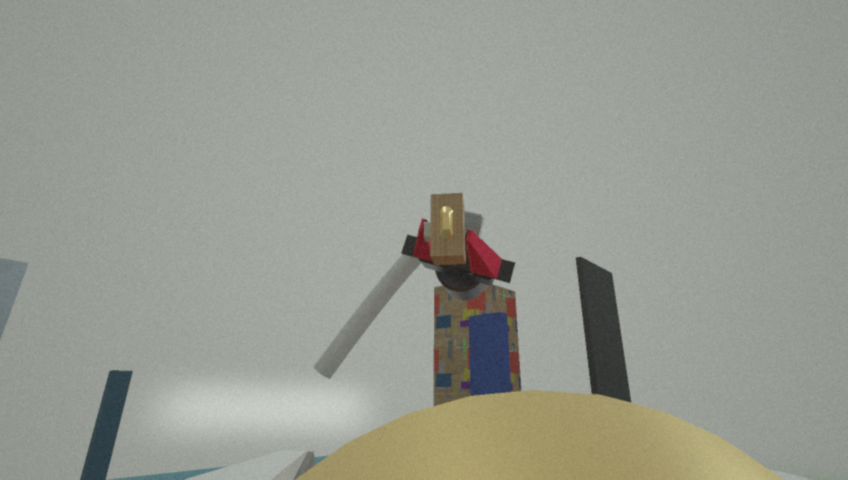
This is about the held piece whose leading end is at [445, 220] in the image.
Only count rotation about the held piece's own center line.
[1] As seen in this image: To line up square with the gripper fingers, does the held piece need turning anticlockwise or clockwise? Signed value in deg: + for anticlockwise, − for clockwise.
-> -17

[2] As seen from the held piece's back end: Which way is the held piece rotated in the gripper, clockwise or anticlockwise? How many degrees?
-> 17° clockwise
